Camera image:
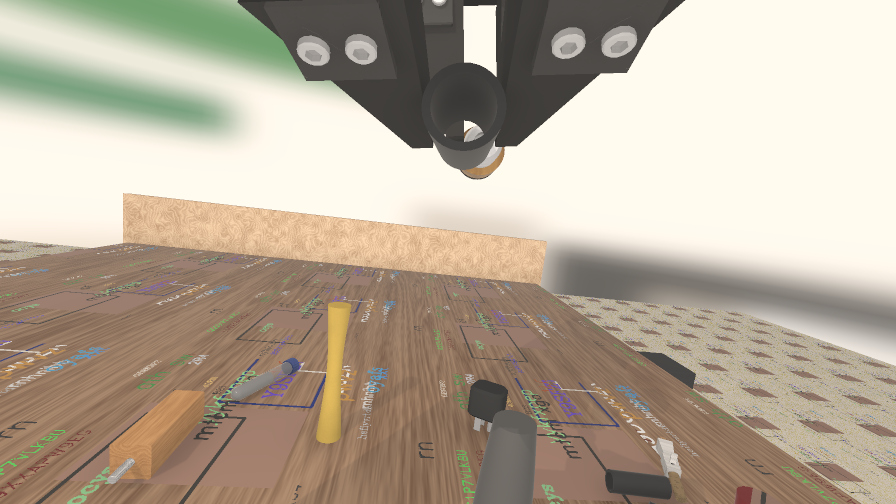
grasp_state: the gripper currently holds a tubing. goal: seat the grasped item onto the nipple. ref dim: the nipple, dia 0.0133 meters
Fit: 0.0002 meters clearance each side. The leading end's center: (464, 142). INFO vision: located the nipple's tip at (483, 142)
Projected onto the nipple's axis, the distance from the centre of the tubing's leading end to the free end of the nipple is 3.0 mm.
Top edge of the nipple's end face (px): (484, 125)
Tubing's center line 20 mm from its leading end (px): (463, 131)
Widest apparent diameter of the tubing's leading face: 55 px
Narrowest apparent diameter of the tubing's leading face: 53 px
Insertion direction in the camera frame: [0.04, -0.14, 0.99]
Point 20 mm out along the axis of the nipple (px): (487, 131)
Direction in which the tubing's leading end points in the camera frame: [0.05, -0.14, 0.99]
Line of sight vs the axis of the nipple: 8.7 degrees
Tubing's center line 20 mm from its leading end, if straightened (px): (464, 131)
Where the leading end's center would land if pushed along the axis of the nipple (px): (463, 143)

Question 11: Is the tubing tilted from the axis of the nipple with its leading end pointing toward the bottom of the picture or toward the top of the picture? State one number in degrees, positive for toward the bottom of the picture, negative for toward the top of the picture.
+0.3

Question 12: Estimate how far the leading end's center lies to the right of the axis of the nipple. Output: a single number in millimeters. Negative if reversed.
-6.5

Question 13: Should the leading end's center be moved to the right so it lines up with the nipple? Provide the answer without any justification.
Yes

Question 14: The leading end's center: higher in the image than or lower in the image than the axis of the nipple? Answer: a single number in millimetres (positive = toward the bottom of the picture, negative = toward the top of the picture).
+0.6
